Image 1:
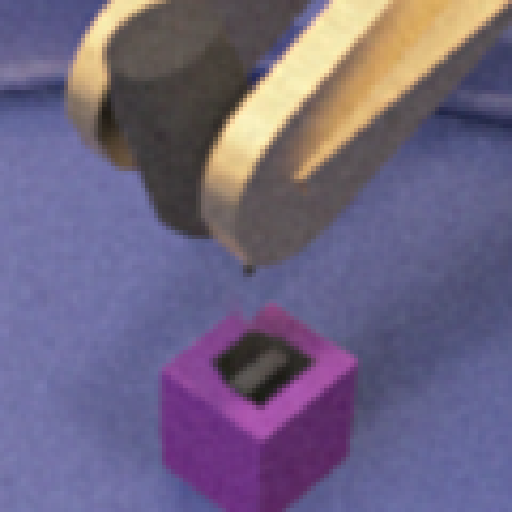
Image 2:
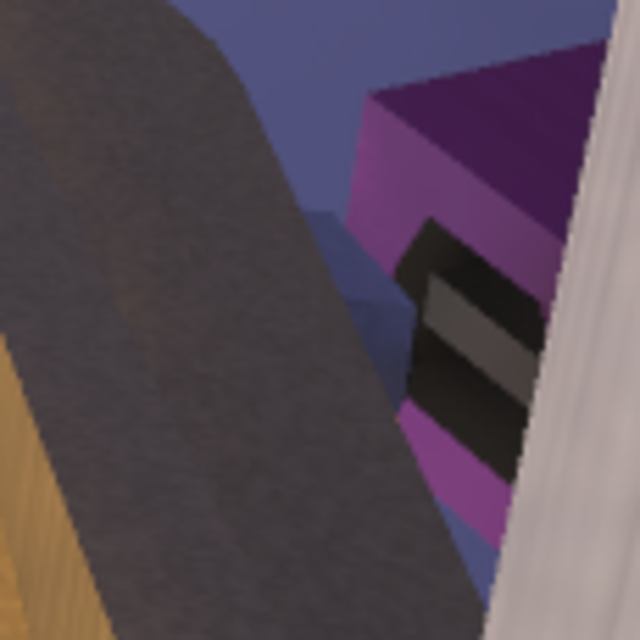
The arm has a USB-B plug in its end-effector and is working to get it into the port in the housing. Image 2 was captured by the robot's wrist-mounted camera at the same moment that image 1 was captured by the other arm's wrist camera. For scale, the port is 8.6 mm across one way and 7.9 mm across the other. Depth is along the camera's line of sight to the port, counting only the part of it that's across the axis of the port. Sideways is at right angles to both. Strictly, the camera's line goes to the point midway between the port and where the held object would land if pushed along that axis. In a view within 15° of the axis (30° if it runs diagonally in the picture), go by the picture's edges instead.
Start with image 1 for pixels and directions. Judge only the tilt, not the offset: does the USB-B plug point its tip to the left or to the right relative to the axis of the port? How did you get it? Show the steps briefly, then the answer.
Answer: Tip at (250, 285)
30 mm back along its center line: (163, 46)
If it were straight, that would be at (259, 44)
The difference has a component of 96.5 px to the left
At about 11.52 px/mm, that's 96.5 / 11.52 = 8.4 mm
Its rear end leans asin(8.4 / 30) = 16° that way, so its tip points to the right
=> Right
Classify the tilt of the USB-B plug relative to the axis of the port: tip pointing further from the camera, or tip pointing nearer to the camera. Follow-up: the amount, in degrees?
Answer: 2° nearer
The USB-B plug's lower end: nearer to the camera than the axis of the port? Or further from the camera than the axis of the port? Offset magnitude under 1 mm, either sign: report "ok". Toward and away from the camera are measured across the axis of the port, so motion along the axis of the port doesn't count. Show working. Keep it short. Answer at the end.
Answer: Image 1: tip at (250, 285), port at (259, 365)
Image 2: tip at (343, 346), port at (468, 349)
Let g be the gap along the axis, d the offset away from image 1's camera, and s the offset to the right in image 1
s ≈ -1.3 mm
In image 1 it looks 7.7 mm out along the axis: 0.66 g + 0.75 d = 7.7
In image 2 it looks 4.0 mm out along the axis: 0.8 g - 0.6 d + 0.02 s = 4.0
Solving: g = 7.7 mm, d = 3.5 mm
=> Further
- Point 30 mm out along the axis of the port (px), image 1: (270, 139)
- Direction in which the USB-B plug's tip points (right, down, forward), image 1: [0.32, 0.61, 0.73]
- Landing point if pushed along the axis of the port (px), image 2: (516, 302)
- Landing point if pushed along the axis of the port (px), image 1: (248, 338)
